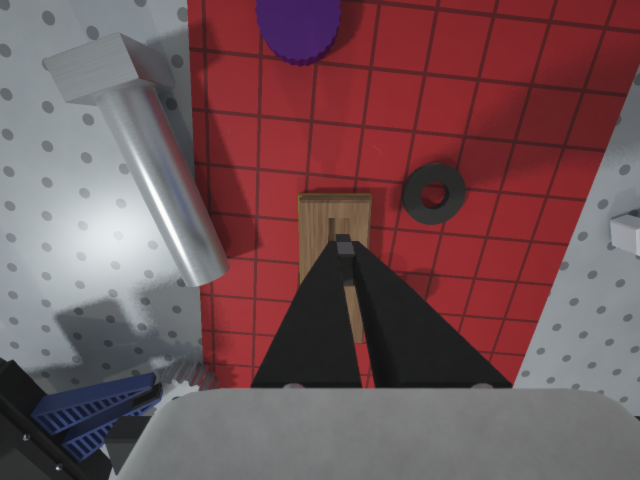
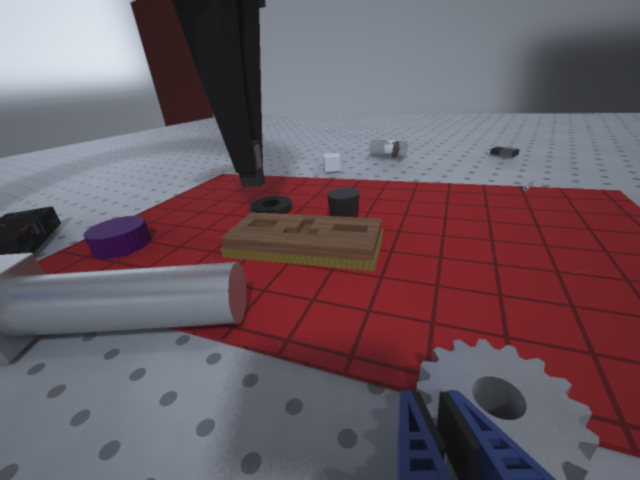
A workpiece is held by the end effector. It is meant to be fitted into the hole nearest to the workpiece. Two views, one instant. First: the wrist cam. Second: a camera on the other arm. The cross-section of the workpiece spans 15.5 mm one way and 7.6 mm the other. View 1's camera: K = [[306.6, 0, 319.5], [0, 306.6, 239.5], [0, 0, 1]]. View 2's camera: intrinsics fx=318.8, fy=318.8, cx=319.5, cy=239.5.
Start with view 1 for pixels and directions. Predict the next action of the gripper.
Shift the workpiece 2 mm to the far side. Then push it straight in.
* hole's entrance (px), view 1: (338, 233)
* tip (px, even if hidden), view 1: (342, 247)
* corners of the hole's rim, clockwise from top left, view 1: (328, 217), (349, 217), (348, 249), (328, 249)
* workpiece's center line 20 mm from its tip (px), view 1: (344, 261)
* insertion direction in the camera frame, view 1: [0.00, -0.34, 0.94]
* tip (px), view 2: (253, 185)
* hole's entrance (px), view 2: (263, 223)
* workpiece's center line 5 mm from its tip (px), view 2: (252, 178)
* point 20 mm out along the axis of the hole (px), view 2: (258, 198)
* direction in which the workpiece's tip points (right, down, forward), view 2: [0.07, 0.88, 0.47]
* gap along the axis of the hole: 30 mm
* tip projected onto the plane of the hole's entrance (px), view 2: (260, 223)
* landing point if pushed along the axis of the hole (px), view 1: (338, 230)
